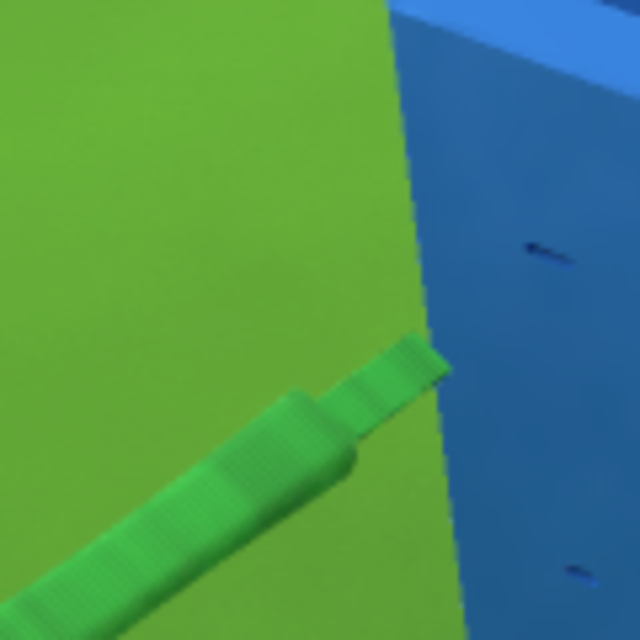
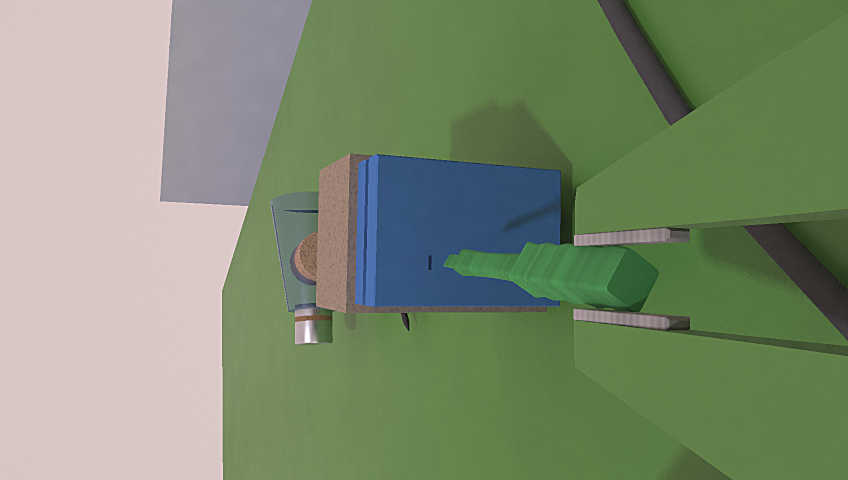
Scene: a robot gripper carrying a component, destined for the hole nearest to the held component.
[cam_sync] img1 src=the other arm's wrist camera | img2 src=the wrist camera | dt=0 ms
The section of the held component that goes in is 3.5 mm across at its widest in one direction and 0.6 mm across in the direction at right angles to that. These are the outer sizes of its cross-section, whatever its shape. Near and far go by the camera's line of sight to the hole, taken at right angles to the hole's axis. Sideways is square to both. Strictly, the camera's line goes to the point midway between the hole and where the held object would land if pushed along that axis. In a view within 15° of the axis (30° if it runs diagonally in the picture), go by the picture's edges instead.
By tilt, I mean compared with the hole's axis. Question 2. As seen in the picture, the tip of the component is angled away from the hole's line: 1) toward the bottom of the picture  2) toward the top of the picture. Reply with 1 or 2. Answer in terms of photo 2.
2
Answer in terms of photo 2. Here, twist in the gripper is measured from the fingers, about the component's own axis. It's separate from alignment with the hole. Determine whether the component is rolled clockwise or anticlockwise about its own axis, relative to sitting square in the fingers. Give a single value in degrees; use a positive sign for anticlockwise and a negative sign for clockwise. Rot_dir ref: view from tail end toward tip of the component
-31
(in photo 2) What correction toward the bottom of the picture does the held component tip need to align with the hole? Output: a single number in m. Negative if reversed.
0.0005
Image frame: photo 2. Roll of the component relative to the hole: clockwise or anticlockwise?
Clockwise
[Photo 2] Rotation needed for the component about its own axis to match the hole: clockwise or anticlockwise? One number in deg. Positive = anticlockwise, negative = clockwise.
31
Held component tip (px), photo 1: x=431, y=352
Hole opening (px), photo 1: x=549, y=256
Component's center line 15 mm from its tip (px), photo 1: x=253, y=482
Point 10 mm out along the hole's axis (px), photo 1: x=447, y=337
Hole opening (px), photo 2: x=430, y=262
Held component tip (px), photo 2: x=447, y=260
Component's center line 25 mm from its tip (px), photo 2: x=495, y=265
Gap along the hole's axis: 0.0120 m
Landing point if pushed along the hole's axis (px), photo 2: x=428, y=261
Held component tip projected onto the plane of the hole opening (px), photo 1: x=554, y=253
